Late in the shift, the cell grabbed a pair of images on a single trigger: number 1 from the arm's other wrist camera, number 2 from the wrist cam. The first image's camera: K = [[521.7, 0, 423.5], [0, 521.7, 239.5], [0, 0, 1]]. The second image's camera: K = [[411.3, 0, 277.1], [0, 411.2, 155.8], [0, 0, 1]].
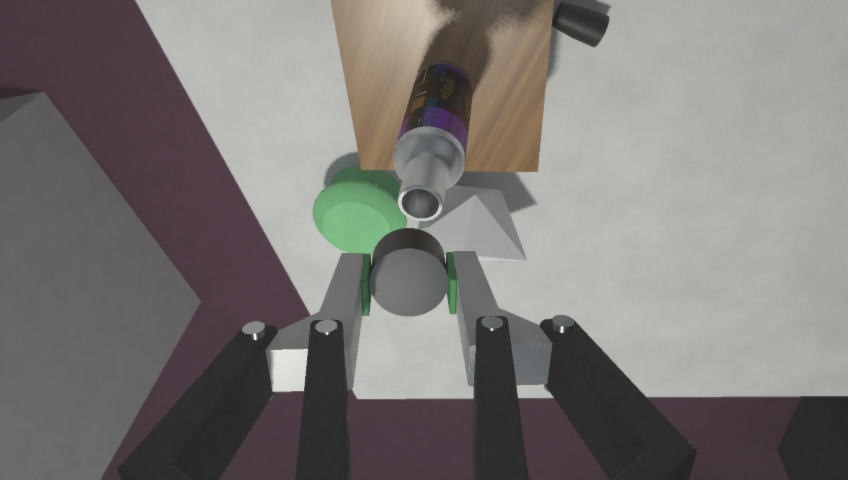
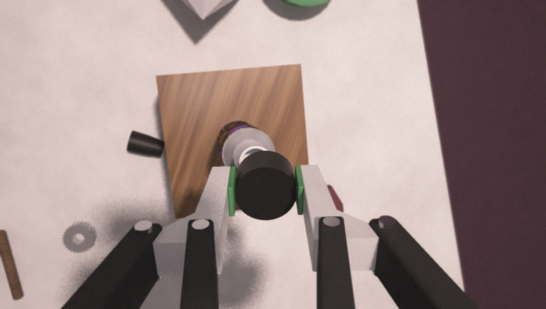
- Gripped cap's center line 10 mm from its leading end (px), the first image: (408, 277)
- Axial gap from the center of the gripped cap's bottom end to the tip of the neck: 26.8 mm

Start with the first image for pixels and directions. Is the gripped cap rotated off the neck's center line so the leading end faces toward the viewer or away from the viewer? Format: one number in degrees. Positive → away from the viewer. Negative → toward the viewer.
18

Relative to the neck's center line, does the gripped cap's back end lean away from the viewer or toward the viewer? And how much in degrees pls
Toward, 18°
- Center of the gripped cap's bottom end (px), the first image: (408, 260)
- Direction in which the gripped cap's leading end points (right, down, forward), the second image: [-0.03, -0.44, 0.90]
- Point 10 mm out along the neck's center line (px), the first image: (416, 224)
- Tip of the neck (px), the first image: (420, 204)

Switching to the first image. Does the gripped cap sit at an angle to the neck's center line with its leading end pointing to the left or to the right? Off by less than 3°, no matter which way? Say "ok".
Left

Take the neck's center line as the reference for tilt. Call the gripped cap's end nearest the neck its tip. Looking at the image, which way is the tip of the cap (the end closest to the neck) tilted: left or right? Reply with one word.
left
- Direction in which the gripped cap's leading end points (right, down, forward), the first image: [-0.03, -0.44, 0.90]
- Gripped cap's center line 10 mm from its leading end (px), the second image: (265, 189)
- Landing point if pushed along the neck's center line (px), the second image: (255, 164)
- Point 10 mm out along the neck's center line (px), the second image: (259, 166)
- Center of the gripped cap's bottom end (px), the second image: (265, 176)
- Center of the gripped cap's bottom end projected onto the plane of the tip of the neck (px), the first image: (420, 202)
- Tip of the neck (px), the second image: (255, 162)
